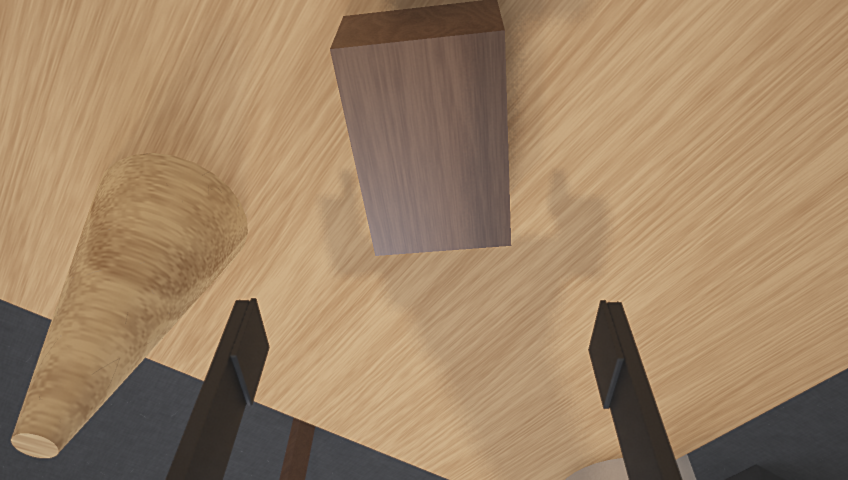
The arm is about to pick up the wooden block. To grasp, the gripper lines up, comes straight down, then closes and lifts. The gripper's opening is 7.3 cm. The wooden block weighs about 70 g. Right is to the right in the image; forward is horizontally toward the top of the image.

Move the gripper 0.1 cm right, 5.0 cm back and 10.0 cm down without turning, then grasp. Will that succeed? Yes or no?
No

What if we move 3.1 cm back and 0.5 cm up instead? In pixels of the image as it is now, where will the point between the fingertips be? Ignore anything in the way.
(426, 425)

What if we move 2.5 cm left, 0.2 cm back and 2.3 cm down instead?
(330, 263)
